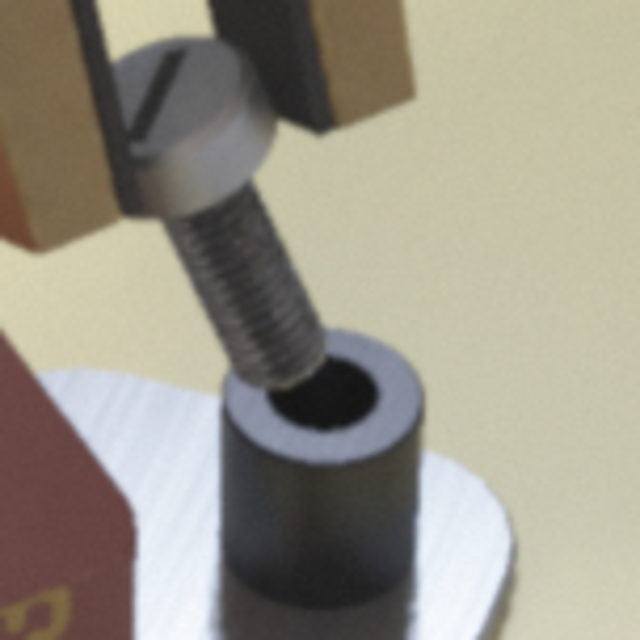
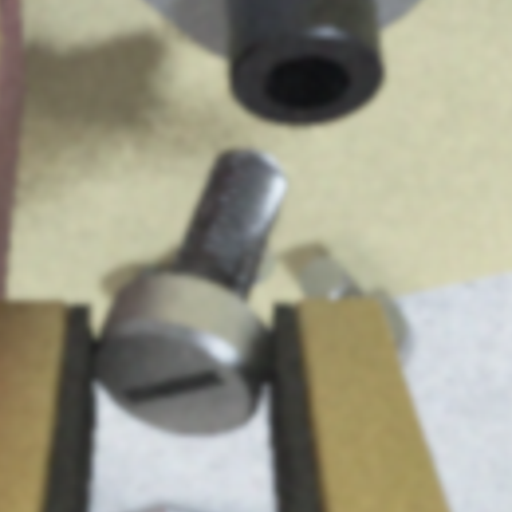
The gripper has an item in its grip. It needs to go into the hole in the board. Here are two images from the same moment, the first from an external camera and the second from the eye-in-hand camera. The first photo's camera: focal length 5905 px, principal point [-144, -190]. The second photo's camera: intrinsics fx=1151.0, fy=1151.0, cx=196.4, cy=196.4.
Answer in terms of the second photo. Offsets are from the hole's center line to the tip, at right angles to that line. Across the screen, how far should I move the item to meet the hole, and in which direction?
6.3 mm to the right

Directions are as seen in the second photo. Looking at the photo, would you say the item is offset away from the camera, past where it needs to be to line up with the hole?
Yes

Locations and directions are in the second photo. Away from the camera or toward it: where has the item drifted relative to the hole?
Away from it

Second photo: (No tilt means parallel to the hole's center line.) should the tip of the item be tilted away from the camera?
no

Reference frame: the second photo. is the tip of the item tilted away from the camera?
yes

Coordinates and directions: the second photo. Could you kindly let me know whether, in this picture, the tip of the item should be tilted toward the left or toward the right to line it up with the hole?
The tip should be tilted toward the left.

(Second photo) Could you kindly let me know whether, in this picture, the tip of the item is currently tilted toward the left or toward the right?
The tip is tilted toward the right.
